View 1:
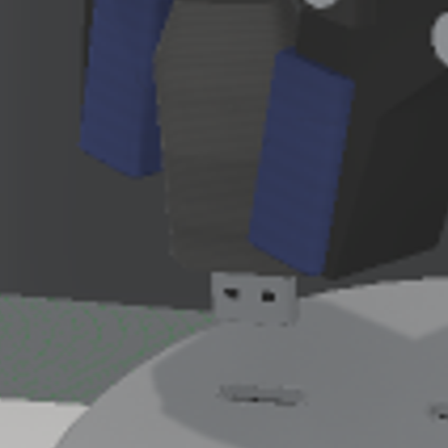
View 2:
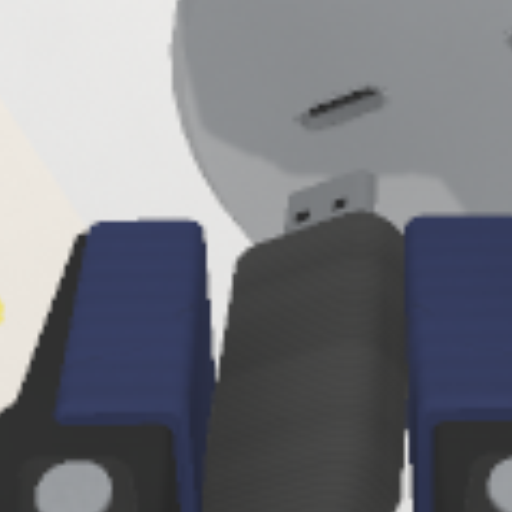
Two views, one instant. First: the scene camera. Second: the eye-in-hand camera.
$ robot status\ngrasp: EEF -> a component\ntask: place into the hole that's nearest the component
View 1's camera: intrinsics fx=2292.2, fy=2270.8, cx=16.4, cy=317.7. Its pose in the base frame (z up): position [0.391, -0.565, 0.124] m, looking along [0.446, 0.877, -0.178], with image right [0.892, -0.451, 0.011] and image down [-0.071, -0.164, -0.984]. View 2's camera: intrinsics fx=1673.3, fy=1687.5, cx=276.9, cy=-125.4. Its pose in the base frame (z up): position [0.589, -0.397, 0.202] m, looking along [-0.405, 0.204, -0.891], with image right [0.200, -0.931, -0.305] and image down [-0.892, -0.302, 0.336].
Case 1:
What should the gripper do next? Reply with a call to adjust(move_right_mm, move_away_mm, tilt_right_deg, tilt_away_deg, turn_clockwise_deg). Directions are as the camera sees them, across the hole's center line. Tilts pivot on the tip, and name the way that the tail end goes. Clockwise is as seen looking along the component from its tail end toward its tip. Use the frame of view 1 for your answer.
adjust(0.0, 0.0, 0, 0, 0)

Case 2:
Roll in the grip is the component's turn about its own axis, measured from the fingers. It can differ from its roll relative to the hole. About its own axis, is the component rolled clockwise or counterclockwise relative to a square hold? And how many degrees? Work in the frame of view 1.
31 deg counterclockwise
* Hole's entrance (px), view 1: [262, 394]
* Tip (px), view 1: [255, 318]
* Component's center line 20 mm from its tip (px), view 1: [241, 134]
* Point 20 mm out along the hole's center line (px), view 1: [248, 218]
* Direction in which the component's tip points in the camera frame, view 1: [0.12, 0.86, 0.50]
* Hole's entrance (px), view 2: [341, 109]
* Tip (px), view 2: [332, 188]
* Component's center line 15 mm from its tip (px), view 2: [315, 340]
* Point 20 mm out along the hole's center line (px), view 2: [320, 298]
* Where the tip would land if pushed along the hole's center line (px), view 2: [341, 109]
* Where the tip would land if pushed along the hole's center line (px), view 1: [262, 394]
